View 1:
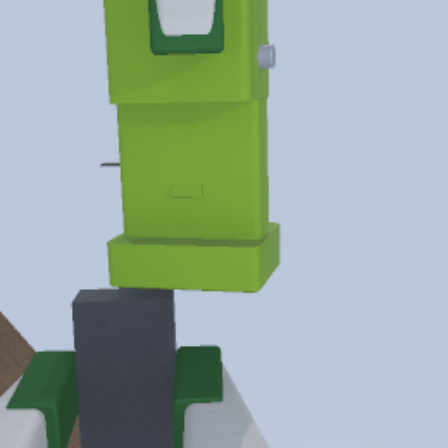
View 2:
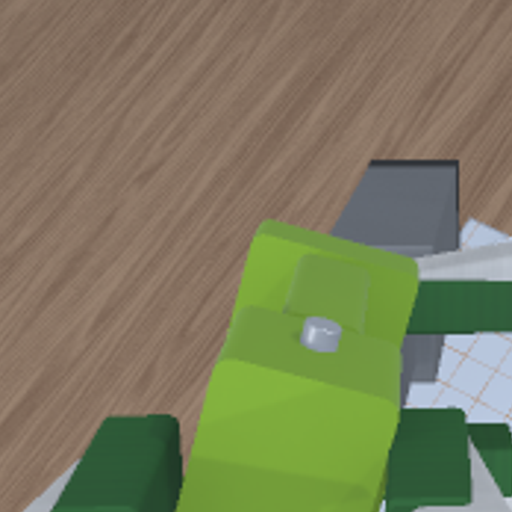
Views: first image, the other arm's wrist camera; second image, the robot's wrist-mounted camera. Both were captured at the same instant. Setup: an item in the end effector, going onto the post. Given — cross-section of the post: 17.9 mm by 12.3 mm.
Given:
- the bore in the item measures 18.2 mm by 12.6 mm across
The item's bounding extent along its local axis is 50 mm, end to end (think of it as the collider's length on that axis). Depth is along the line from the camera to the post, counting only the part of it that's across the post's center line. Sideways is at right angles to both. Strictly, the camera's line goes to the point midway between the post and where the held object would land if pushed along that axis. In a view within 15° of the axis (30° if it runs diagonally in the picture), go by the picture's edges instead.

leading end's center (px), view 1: (198, 274)
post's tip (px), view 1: (124, 293)
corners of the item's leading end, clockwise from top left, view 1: (106, 287), (147, 258), (281, 262), (259, 293)
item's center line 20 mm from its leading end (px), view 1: (194, 168)
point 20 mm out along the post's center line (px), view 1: (119, 185)
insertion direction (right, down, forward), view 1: [0.04, 0.99, 0.15]
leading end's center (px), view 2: (315, 333)
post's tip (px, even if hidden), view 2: (341, 420)
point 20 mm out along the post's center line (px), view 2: (319, 481)
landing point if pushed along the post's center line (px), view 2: (318, 327)
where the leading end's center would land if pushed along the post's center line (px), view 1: (198, 288)
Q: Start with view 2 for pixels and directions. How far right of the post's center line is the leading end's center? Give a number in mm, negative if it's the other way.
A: -8.0
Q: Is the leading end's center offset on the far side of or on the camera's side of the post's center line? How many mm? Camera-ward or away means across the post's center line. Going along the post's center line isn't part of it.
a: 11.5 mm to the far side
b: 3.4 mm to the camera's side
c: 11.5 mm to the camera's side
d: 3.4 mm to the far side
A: c
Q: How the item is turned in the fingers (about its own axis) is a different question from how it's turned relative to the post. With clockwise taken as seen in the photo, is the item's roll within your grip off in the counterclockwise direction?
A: No
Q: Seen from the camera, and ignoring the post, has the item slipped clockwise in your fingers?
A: Yes
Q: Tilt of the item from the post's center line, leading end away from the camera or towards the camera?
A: away
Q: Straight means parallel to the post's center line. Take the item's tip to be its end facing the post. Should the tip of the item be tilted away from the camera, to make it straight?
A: No
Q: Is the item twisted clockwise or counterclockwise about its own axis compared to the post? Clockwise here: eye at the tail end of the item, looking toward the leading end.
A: clockwise
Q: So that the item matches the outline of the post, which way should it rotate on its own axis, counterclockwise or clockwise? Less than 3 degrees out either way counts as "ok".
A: counterclockwise
